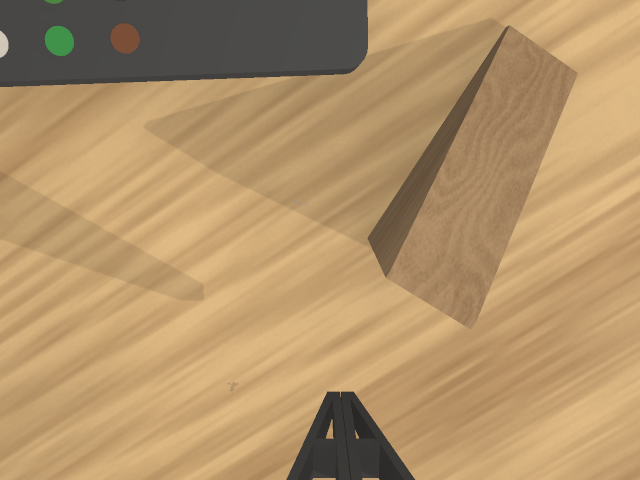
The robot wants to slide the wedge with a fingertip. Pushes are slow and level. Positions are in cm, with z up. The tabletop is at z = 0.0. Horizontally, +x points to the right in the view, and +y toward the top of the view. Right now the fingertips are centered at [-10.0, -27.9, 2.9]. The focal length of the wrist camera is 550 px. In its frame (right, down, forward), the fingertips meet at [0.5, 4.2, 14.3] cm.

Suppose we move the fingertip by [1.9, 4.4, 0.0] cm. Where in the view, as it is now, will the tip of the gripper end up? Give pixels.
[418, 233]

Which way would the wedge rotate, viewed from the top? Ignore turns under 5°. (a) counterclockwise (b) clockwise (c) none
b

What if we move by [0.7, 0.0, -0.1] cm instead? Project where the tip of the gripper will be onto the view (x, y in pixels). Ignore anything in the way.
[366, 399]

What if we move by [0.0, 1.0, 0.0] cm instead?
[340, 364]
